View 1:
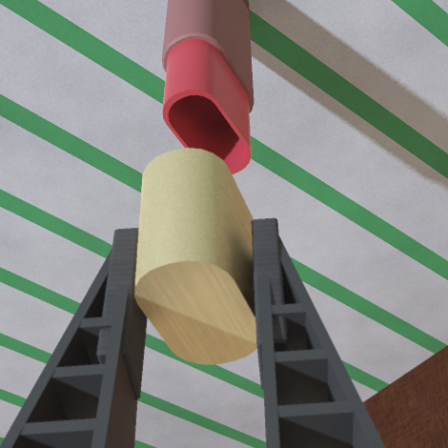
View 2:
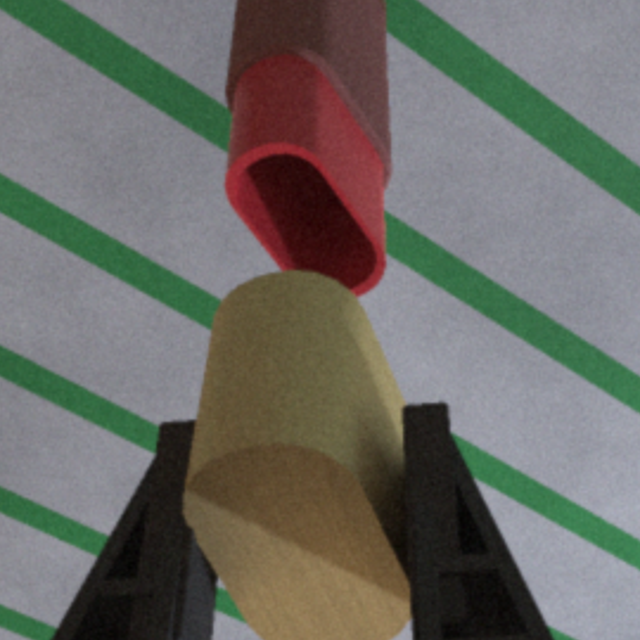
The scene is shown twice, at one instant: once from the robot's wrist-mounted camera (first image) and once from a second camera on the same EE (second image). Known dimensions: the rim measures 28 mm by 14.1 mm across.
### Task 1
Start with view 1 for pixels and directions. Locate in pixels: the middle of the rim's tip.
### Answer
[208, 135]
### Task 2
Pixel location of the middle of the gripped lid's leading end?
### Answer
[200, 203]
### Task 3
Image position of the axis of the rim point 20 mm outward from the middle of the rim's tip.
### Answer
[207, 187]
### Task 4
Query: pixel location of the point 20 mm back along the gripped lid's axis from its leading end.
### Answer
[200, 273]
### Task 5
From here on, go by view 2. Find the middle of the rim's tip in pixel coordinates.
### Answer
[307, 226]
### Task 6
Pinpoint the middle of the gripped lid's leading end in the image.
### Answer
[314, 378]
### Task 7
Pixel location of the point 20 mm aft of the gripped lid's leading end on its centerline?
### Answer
[306, 489]
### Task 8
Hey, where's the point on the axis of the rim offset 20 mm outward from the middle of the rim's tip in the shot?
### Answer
[304, 318]
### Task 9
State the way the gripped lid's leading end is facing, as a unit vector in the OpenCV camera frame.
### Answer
[-0.02, -0.64, 0.77]
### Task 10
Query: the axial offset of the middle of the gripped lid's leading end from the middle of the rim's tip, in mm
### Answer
28.5
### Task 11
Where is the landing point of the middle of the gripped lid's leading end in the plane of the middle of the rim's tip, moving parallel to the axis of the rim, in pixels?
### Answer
[317, 241]
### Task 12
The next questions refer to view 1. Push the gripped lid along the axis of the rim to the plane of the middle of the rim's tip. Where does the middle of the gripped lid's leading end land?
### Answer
[202, 126]
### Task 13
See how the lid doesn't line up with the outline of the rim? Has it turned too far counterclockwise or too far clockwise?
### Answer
clockwise
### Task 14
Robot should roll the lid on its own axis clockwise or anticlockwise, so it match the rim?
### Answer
anticlockwise
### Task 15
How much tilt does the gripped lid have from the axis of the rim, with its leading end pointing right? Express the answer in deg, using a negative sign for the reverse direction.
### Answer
-1
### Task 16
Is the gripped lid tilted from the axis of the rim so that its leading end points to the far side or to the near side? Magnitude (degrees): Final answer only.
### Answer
3° to the near side
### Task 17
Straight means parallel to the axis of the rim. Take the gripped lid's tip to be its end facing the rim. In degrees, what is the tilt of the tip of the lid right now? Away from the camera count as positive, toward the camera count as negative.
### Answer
-3°
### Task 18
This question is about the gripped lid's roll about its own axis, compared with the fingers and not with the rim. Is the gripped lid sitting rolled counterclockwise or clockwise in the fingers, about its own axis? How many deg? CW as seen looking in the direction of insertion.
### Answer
15° counterclockwise
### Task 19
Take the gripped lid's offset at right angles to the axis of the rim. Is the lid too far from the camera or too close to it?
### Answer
Too close to the camera, by 2.5 mm.
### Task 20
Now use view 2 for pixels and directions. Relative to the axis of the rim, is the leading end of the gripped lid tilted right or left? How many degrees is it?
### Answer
2° right
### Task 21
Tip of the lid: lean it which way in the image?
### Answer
Left
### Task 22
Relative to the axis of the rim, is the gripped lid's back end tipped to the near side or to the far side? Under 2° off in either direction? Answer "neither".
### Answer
near side
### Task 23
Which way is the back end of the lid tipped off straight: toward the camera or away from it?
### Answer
The back end is tipped toward the camera.
